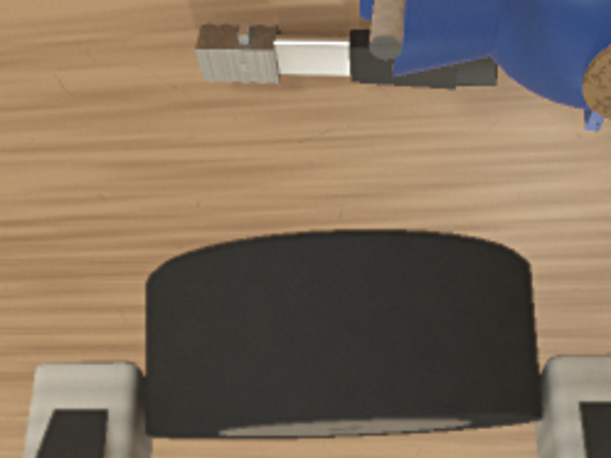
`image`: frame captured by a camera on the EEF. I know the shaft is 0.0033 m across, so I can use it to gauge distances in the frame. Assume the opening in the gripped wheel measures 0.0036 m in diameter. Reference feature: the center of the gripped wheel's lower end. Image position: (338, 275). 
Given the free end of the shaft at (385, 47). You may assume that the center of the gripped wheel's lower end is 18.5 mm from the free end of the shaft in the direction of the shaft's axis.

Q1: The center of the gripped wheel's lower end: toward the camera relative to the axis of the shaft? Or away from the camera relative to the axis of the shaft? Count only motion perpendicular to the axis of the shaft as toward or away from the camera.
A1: away
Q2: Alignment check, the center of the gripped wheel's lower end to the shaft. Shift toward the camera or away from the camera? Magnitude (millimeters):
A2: toward, 13.6 mm
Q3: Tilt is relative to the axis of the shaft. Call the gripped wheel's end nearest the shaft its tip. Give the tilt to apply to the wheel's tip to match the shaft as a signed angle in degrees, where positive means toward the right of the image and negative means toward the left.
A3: +8.8°
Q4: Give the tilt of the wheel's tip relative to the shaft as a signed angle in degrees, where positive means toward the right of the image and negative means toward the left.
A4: -8.8°
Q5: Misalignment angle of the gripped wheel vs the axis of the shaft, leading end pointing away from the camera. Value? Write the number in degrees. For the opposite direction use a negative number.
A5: -20.0
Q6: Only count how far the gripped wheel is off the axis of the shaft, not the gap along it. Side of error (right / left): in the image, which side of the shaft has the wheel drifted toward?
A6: Left
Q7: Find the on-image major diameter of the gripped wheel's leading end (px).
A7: 384 px
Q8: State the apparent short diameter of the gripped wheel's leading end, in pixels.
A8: 81 px
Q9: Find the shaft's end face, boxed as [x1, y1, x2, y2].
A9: [368, 35, 402, 59]
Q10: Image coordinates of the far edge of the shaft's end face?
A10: (383, 59)
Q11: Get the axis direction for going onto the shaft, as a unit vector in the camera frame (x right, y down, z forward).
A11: [0.10, -0.84, 0.53]
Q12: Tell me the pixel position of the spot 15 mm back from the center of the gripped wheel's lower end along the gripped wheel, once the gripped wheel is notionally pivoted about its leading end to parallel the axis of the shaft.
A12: (322, 411)
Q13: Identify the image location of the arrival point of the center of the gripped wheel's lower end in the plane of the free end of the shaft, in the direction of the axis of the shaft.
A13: (356, 134)
